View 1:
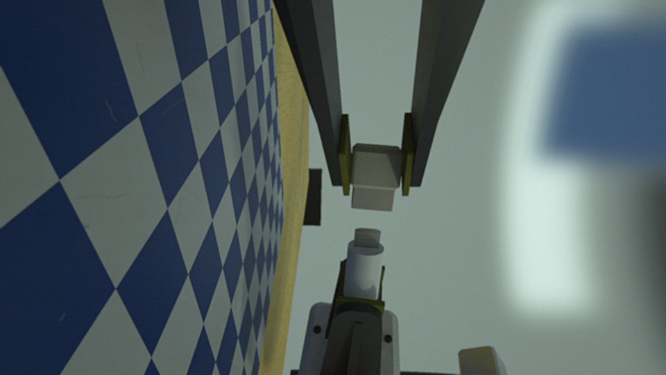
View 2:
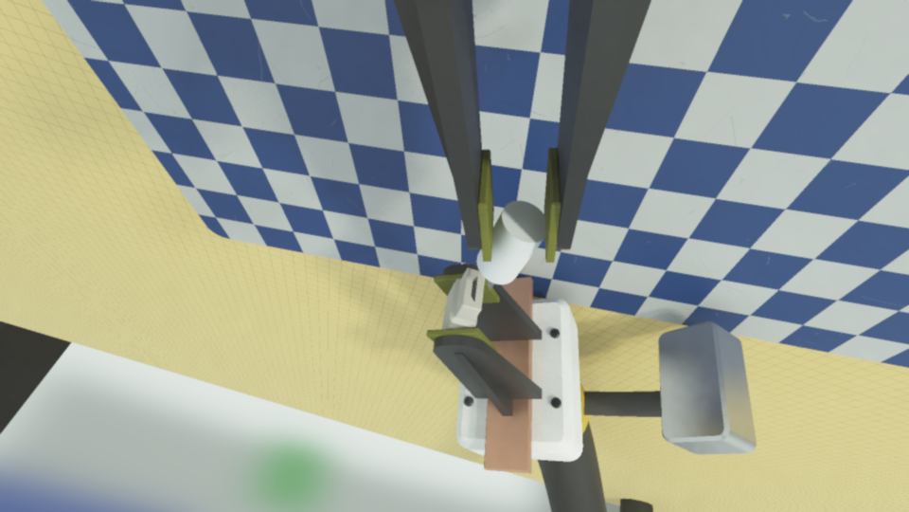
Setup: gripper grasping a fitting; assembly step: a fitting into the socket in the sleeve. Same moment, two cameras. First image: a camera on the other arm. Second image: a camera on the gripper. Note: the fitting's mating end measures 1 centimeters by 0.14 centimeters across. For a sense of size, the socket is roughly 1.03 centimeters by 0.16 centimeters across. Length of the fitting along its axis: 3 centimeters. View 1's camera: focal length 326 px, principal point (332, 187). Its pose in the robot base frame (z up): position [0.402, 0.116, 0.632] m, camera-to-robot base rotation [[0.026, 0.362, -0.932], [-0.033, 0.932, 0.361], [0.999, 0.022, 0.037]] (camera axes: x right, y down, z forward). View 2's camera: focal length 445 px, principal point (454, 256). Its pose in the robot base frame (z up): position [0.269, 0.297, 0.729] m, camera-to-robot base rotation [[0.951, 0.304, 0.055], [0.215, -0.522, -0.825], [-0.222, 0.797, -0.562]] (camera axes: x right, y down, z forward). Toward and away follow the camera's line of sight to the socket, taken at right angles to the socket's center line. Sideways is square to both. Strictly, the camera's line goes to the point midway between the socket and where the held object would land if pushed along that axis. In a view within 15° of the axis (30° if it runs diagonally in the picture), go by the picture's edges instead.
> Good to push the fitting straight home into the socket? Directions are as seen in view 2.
Not yet. Shift the fitting 2.3 mm to the left and 1.5 mm nearer to the camera. Then push it straight in.
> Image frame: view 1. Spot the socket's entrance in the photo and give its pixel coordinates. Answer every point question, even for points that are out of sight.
(371, 207)
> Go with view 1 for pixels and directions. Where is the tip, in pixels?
(368, 229)
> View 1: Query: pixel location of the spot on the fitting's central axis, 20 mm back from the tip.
(362, 273)
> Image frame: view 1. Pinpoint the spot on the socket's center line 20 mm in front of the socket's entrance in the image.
(366, 252)
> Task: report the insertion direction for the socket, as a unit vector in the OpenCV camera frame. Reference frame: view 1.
[0.07, -0.94, -0.32]
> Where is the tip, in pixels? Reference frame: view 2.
(489, 276)
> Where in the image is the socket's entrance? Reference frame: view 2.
(474, 288)
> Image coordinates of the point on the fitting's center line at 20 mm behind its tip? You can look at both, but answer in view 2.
(511, 242)
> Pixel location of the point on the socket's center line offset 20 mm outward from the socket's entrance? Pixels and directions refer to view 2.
(493, 256)
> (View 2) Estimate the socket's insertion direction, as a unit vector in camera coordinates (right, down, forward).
[-0.26, 0.54, 0.80]
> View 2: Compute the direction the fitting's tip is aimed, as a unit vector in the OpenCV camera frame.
[-0.26, 0.54, 0.80]
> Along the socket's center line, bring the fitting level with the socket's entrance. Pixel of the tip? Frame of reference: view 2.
(481, 288)
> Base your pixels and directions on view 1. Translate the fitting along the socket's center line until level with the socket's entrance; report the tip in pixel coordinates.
(370, 209)
